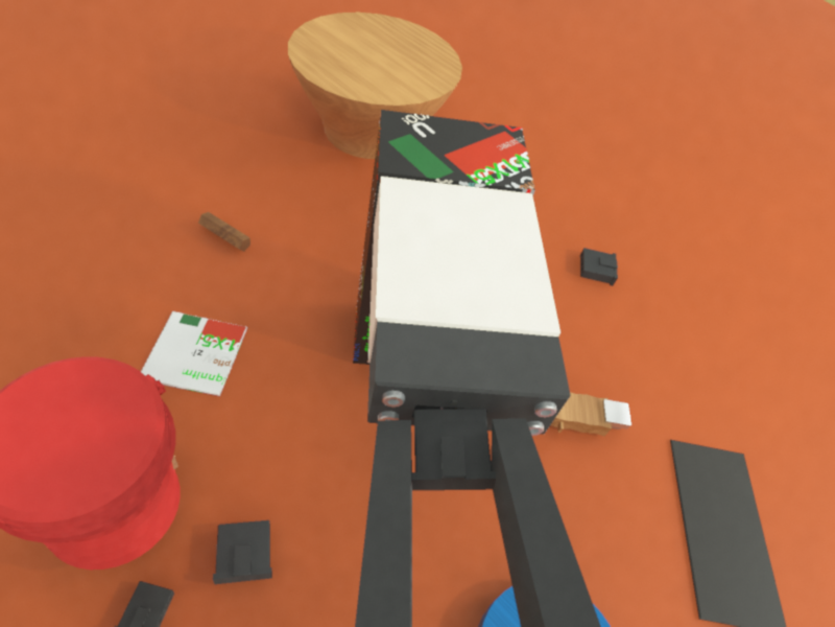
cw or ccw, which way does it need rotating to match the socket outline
cw

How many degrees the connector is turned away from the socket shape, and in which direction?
9° counterclockwise

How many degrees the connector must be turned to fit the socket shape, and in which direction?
9° clockwise
